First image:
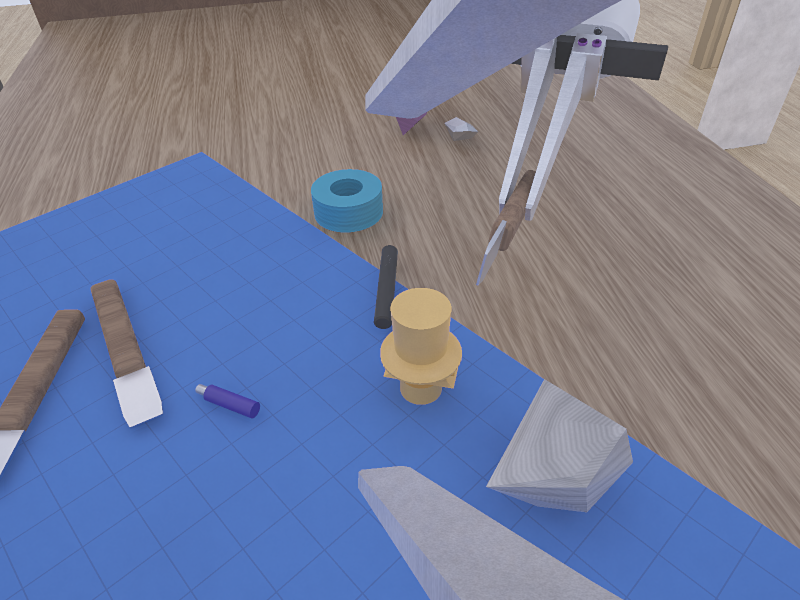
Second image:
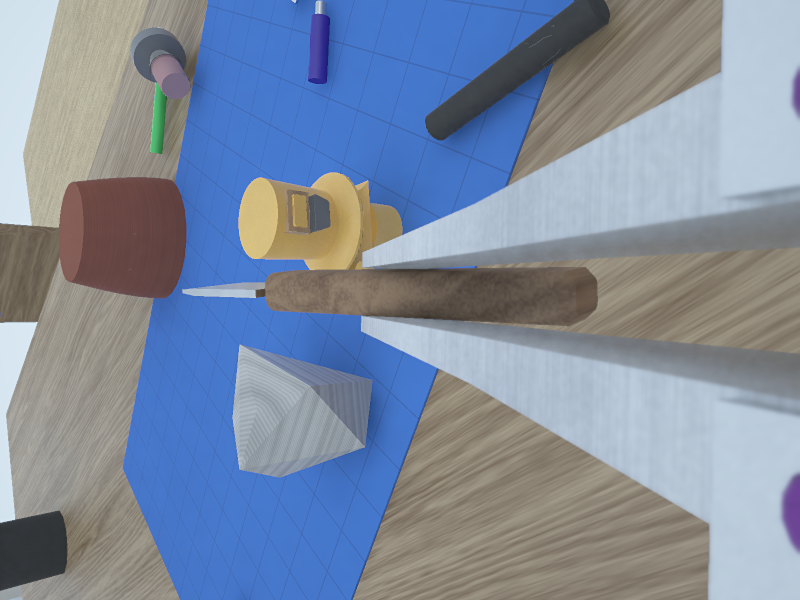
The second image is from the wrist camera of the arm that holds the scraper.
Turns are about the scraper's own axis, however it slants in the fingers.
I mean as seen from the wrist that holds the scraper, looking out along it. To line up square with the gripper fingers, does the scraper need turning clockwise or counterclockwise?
Clockwise
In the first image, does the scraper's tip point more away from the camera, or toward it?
Toward
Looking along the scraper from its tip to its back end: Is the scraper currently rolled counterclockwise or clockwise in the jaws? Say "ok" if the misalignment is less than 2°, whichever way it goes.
Clockwise
